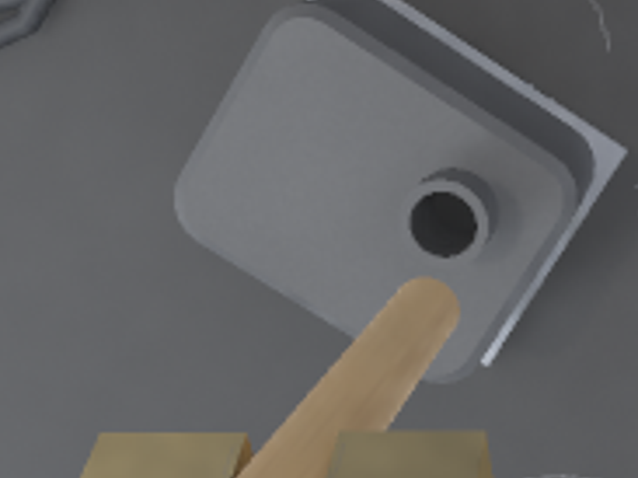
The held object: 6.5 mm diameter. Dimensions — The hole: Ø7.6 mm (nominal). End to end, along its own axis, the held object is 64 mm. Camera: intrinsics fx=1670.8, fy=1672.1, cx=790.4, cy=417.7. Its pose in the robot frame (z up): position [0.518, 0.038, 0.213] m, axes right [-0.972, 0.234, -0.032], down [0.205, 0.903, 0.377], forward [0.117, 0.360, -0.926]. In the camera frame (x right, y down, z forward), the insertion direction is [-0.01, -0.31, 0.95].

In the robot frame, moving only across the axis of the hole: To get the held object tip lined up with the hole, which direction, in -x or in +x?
+x
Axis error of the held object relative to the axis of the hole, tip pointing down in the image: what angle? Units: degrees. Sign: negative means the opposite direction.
0
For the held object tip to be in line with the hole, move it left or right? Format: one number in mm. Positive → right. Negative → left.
-2.7
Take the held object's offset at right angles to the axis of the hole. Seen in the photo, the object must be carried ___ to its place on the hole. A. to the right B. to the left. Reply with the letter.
B
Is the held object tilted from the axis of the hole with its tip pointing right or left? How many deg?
0°
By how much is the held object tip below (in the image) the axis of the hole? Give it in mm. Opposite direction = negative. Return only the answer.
3.3
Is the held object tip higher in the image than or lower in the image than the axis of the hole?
lower
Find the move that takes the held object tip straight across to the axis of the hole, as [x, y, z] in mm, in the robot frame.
[1.9, -3.8, -0.1]
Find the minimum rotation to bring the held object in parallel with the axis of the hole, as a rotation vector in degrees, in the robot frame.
[0, 0, 0]
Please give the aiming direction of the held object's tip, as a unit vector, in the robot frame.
[0.06, 0.05, -1.00]
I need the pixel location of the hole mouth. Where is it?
(443, 224)
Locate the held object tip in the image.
(426, 309)
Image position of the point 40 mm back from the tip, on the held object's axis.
(325, 442)
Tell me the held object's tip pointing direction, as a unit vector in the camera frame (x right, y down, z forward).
[-0.01, -0.31, 0.95]
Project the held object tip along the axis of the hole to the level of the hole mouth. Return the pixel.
(469, 253)
